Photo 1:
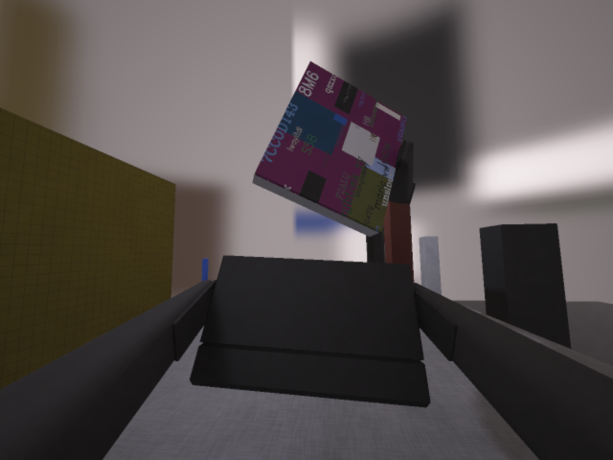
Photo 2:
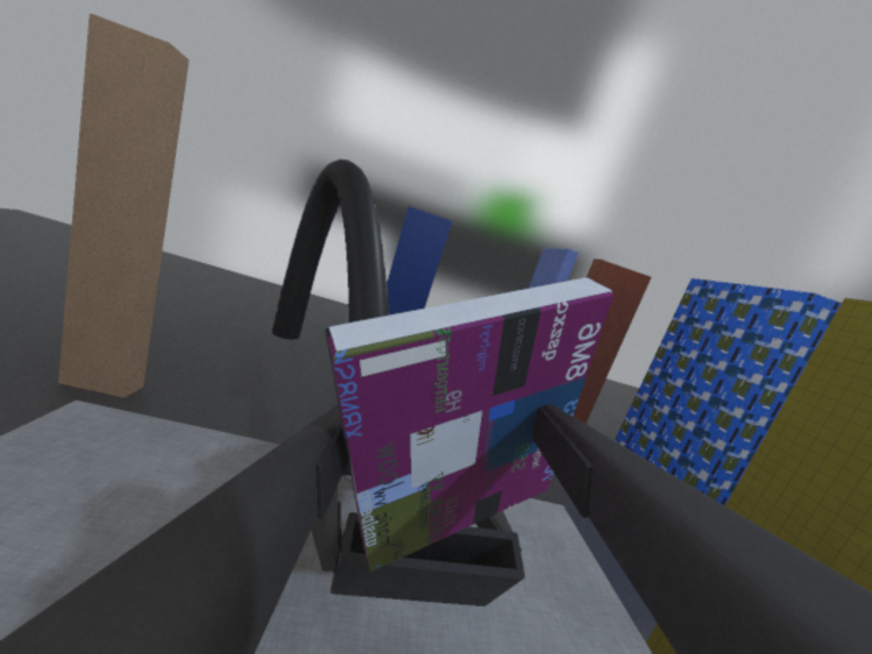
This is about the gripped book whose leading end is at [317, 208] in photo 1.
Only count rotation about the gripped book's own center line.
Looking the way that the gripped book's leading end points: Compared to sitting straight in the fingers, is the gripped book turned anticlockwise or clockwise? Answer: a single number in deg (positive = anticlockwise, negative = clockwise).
23
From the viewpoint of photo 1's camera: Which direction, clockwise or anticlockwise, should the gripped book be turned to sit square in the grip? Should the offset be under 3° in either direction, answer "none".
Anticlockwise
